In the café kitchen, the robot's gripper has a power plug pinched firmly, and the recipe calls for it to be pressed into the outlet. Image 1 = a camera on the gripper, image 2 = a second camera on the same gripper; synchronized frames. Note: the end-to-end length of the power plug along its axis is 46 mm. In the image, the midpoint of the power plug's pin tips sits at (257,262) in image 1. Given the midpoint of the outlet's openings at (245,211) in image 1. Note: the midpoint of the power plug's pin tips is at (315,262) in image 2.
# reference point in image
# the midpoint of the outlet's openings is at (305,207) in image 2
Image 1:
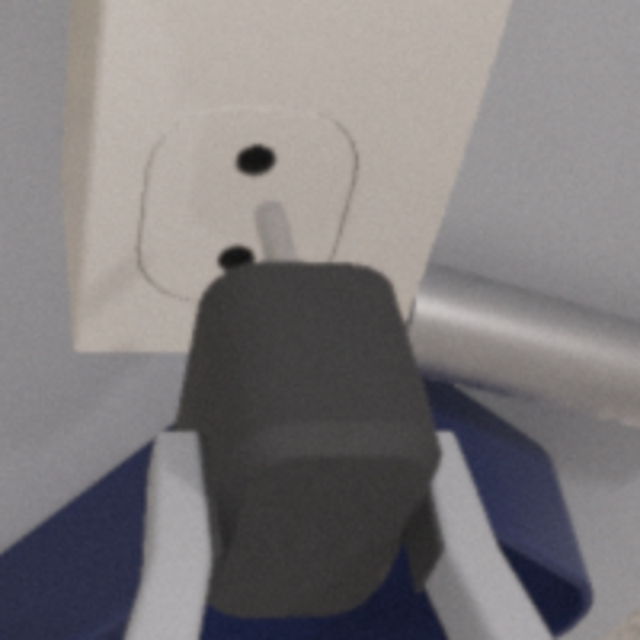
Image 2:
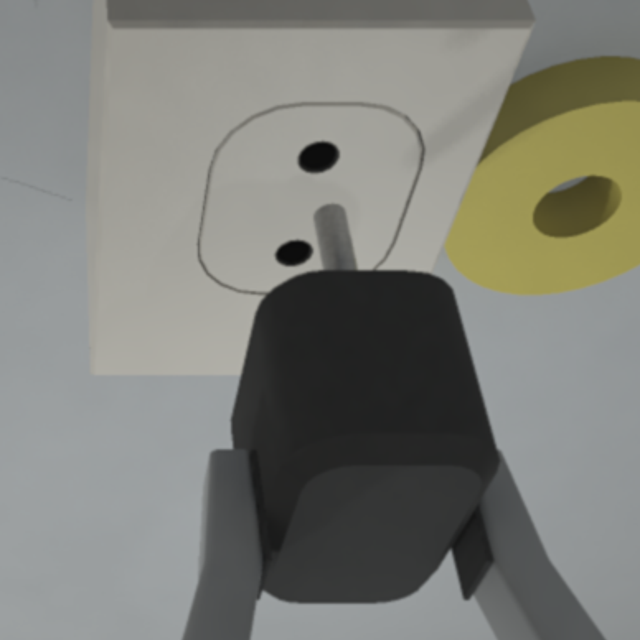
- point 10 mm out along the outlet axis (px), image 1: (256,259)
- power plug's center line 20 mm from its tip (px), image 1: (281,370)
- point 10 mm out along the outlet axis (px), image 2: (314,256)
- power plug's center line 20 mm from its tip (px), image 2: (335,370)
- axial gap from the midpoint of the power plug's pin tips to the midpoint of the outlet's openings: 10.9 mm
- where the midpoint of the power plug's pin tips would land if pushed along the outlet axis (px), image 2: (305,209)
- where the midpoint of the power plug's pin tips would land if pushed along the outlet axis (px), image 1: (245,210)
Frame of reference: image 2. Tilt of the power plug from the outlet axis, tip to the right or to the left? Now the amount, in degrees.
0°
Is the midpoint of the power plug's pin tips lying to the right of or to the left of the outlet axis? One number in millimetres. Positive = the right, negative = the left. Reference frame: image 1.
+0.1
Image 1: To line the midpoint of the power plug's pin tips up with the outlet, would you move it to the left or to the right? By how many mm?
0.1 mm left
